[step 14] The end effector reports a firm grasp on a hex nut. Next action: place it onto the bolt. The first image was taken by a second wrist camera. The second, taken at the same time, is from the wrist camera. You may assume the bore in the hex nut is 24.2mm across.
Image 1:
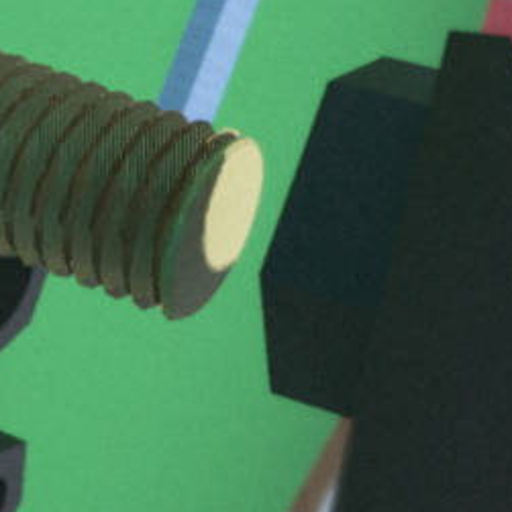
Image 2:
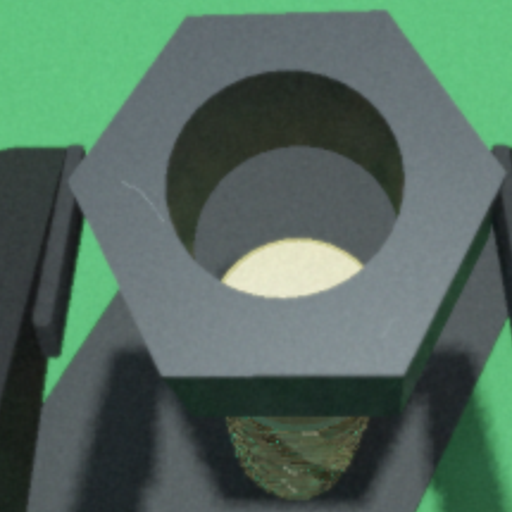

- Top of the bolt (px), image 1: (221, 229)
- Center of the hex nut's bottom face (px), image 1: (329, 212)
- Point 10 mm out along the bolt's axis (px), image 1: (296, 257)
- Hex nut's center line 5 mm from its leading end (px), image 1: (366, 223)
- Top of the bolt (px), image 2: (298, 329)
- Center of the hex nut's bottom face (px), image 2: (296, 242)
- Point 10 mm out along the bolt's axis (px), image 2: (299, 310)
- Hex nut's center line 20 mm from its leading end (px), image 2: (284, 178)
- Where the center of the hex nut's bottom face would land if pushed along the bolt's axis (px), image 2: (296, 268)
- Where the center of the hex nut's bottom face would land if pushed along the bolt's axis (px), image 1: (250, 184)
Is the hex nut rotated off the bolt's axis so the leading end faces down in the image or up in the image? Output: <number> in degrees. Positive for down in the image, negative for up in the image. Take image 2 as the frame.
2
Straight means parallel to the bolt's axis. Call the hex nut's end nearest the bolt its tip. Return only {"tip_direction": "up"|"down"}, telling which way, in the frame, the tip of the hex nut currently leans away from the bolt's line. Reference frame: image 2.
{"tip_direction": "down"}
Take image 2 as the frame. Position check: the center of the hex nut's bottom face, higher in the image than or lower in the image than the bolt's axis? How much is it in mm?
Higher, 7.6 mm
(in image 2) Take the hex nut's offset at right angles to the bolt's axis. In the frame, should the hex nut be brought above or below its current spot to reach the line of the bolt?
Below
